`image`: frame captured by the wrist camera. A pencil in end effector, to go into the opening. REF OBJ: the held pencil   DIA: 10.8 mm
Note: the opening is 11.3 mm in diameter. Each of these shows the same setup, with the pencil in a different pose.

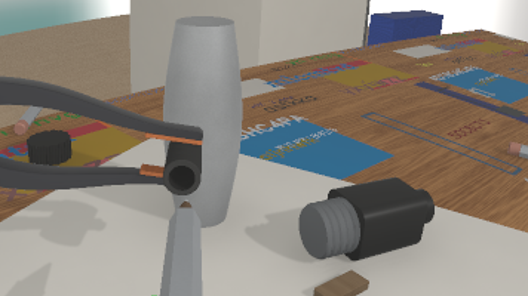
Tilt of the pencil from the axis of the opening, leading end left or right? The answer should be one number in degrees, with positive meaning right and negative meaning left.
0

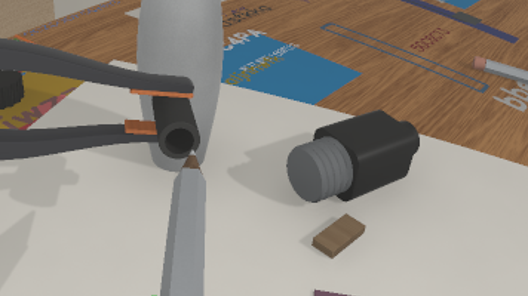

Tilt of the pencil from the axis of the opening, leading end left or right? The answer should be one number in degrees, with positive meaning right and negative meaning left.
8

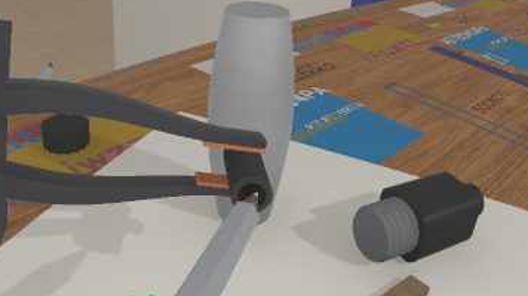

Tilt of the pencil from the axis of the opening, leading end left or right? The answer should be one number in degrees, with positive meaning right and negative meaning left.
15

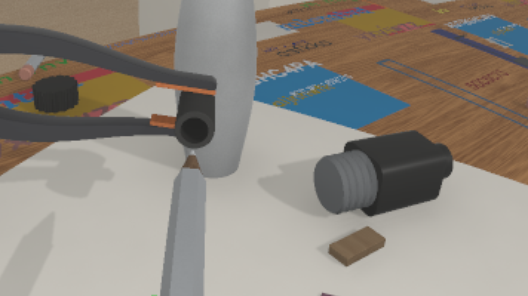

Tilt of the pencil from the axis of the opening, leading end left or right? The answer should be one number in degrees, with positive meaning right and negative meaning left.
0

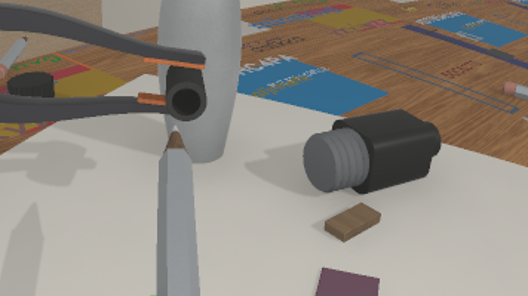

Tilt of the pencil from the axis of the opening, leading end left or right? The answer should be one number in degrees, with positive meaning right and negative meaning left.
1

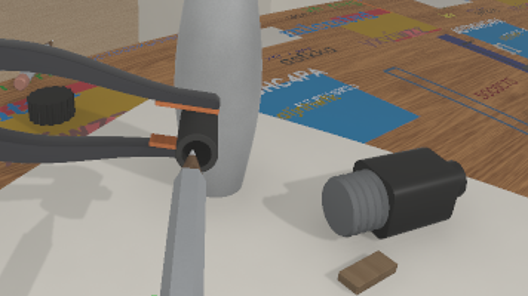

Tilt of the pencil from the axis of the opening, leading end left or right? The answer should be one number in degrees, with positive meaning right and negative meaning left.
0

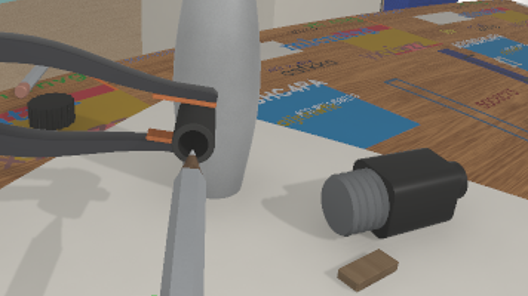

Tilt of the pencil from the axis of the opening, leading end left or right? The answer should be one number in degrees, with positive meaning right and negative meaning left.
-1

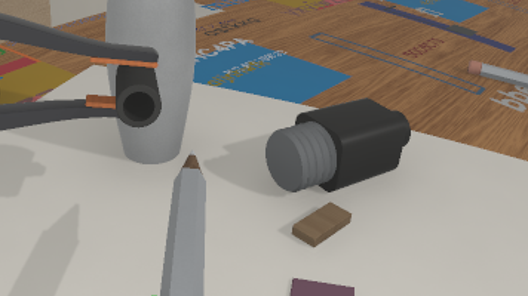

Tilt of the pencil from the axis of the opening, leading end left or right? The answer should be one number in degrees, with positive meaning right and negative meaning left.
9
